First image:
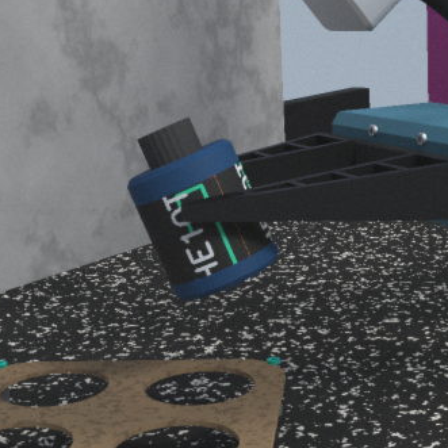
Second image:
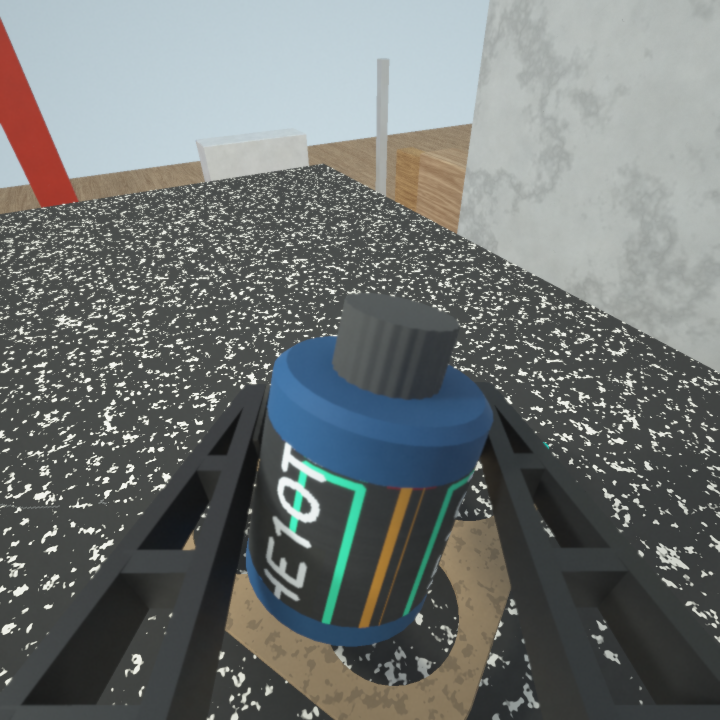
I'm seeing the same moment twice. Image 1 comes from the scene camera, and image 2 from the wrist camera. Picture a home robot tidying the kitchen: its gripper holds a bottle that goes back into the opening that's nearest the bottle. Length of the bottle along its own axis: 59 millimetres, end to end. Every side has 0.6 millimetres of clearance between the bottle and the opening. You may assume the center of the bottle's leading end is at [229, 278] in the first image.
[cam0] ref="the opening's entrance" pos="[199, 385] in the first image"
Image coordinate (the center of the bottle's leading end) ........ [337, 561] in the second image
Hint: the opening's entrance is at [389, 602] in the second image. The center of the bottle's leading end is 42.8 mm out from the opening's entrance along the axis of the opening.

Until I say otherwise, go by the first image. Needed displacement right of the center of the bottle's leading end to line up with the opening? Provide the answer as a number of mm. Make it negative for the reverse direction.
-12.9

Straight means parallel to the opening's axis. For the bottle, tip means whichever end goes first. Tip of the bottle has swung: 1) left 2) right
2

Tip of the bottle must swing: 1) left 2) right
1

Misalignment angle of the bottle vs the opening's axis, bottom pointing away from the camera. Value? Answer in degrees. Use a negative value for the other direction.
-5

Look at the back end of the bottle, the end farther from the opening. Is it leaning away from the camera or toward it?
Away

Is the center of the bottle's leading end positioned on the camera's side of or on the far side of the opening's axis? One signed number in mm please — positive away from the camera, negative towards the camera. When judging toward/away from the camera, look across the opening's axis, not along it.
-9.2

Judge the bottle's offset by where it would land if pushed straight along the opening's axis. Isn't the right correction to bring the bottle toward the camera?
No

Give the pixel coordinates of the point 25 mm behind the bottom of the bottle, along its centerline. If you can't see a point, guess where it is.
[201, 215]

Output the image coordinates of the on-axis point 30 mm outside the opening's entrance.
[195, 307]

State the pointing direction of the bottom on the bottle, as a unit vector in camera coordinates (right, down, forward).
[0.40, 0.91, 0.10]

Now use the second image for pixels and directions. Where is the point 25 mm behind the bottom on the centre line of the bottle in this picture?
[361, 471]

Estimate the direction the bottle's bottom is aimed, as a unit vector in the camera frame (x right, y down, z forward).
[-0.21, 0.91, 0.37]

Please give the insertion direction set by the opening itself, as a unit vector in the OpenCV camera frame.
[0.01, 0.77, 0.64]

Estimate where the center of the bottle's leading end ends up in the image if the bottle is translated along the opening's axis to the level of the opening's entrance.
[344, 632]

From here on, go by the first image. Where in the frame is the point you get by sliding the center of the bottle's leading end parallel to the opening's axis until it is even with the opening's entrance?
[234, 391]

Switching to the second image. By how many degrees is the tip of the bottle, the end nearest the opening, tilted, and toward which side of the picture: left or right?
12° to the left

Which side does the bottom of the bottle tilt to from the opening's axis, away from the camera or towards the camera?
Towards

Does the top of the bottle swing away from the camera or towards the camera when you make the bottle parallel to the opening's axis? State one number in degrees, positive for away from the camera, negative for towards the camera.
-17
